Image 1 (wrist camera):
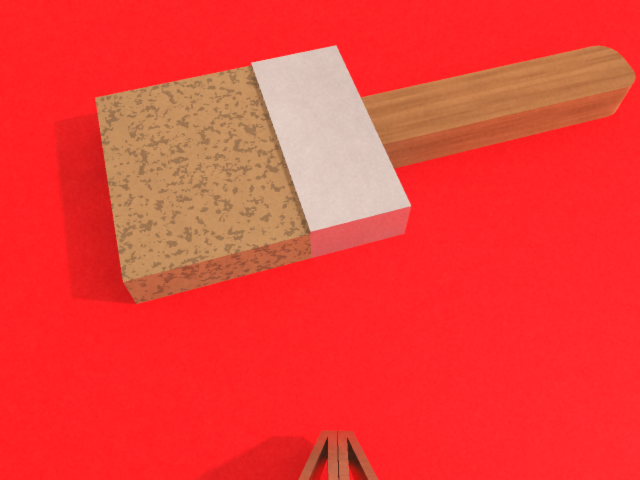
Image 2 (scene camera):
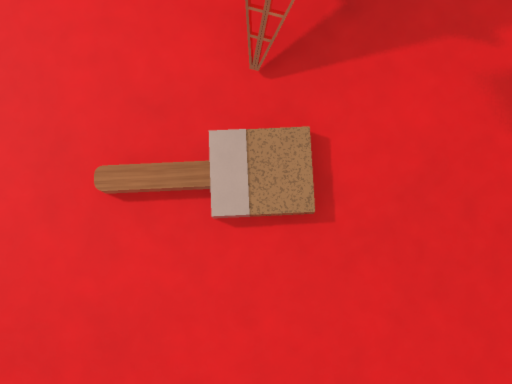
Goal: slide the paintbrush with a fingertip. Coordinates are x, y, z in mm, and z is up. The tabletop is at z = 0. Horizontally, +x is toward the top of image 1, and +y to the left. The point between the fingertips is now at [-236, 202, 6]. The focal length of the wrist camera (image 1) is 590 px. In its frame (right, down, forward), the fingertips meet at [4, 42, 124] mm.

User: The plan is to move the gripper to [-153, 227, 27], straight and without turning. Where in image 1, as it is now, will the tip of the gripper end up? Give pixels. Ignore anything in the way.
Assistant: [234, 80]

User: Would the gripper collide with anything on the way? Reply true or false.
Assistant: false

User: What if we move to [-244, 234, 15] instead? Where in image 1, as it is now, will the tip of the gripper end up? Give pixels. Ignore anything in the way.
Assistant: [167, 472]

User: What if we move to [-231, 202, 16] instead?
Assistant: [338, 401]

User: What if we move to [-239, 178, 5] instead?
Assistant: [448, 456]
